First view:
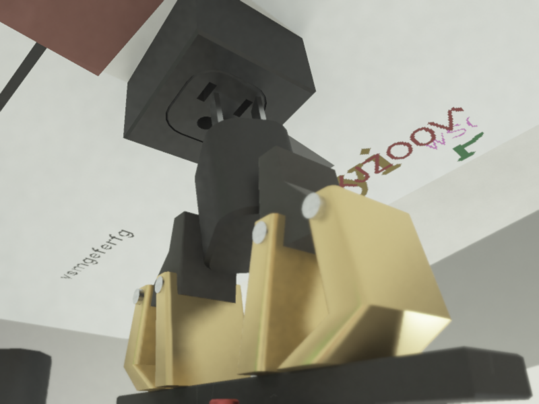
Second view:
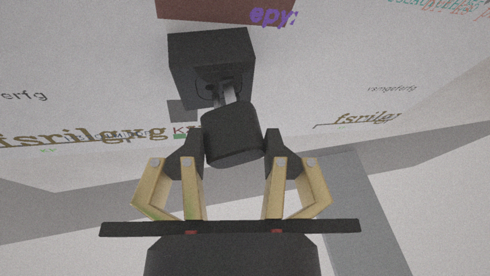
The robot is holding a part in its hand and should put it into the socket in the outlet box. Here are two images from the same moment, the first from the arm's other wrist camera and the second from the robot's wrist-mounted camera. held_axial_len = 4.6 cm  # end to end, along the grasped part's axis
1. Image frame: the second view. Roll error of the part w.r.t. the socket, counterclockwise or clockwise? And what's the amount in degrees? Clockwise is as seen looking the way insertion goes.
counterclockwise, 20.9°
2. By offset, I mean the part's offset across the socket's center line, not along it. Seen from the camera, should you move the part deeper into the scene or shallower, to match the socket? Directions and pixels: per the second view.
Shallower
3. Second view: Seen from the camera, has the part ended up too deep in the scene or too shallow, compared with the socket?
Too deep
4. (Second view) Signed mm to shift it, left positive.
2 mm
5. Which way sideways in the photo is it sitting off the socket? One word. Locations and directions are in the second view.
right
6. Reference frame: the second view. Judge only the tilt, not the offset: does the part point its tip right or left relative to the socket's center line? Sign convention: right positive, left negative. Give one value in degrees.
-1.0
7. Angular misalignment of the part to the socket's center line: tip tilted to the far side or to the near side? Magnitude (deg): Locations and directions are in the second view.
near side, 3.4°
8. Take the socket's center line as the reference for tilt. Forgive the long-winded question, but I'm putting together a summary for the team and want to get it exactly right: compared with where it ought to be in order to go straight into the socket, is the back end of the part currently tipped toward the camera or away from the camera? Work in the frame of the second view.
Away
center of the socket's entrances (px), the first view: (216, 111)
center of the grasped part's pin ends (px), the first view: (231, 114)
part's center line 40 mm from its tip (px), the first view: (252, 225)
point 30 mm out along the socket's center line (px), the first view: (222, 190)
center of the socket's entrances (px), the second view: (219, 86)
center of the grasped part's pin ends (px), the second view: (223, 91)
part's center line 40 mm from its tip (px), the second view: (235, 149)
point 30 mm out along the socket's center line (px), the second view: (226, 128)
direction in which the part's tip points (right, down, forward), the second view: [-0.21, -0.91, 0.37]
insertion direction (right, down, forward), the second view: [-0.19, -0.88, 0.43]
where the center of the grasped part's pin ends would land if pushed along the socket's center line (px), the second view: (223, 90)
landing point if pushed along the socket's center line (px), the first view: (231, 111)
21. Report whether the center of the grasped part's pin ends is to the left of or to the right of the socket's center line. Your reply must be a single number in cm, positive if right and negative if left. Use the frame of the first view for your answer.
0.5
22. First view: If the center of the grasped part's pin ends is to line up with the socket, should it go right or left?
left
